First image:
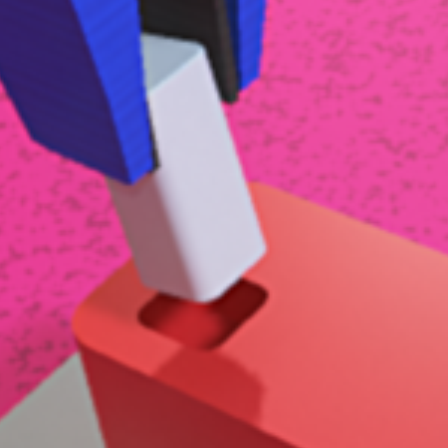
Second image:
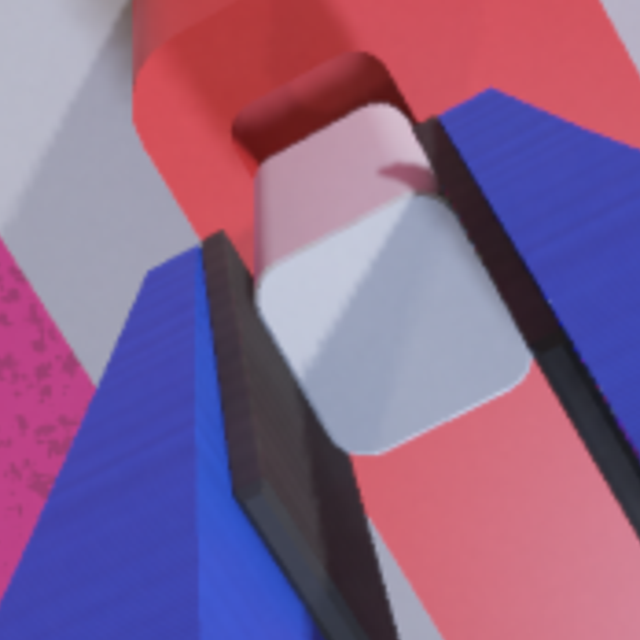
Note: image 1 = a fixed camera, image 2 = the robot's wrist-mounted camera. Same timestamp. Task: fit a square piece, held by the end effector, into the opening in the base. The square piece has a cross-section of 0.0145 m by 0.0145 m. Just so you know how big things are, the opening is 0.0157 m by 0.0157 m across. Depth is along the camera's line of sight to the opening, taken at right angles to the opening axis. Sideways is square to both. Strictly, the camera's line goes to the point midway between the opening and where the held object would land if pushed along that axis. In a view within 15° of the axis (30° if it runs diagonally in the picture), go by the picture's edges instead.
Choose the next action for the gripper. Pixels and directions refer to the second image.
Swing the square piece's tail end 8.8° to the far side, pivoting on its leading end. Shift the square piece 2.1 mm to the near side. Then guide it straight in.
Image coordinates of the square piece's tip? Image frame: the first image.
(203, 265)
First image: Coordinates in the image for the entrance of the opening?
(203, 305)
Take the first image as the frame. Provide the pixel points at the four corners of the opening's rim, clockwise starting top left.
(127, 319), (196, 257), (278, 292), (209, 357)
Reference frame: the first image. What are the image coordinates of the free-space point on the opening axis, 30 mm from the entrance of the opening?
(168, 142)
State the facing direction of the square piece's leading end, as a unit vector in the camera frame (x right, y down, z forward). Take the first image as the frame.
[0.22, 0.82, 0.53]
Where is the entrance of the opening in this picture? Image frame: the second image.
(334, 151)
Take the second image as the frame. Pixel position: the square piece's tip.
(357, 206)
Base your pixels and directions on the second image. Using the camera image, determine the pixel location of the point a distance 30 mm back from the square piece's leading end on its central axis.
(387, 310)
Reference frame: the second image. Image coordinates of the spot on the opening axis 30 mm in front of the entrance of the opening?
(384, 288)
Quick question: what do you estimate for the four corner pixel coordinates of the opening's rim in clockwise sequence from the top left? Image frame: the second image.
(217, 120), (370, 37), (452, 181), (300, 260)
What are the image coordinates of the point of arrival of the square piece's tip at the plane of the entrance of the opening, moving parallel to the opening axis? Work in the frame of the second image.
(344, 170)
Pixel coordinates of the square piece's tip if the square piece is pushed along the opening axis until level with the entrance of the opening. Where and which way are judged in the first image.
(213, 311)
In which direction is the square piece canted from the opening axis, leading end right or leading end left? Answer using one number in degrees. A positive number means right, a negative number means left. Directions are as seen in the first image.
+5.6
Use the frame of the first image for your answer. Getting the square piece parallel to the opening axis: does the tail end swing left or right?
Right
